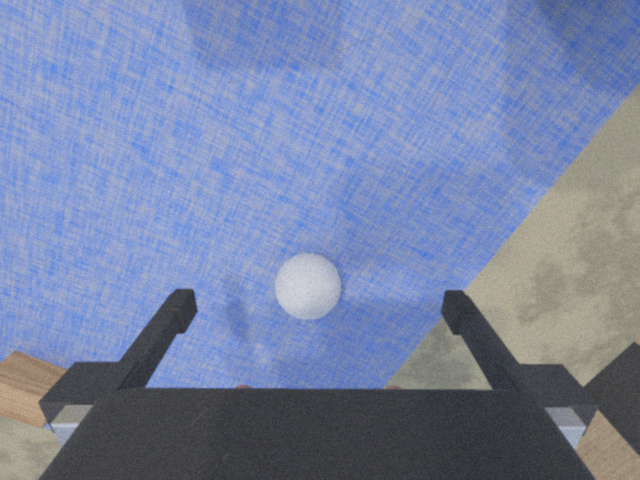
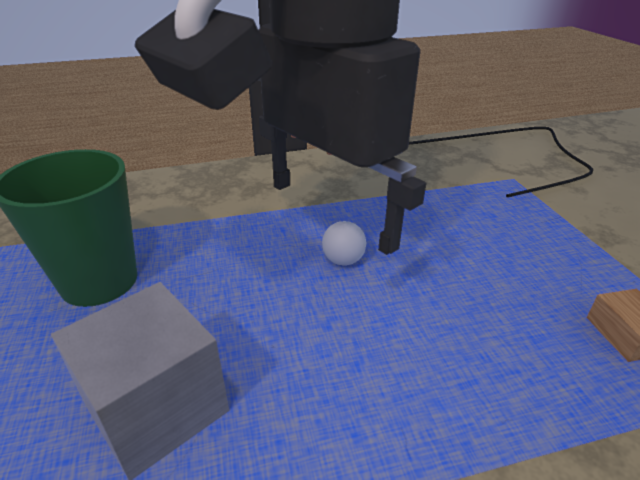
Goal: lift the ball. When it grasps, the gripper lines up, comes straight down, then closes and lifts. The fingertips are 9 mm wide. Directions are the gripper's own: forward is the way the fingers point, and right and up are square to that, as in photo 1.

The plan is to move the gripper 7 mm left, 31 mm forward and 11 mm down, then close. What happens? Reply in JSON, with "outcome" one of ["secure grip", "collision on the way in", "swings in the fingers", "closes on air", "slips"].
{"outcome": "secure grip"}
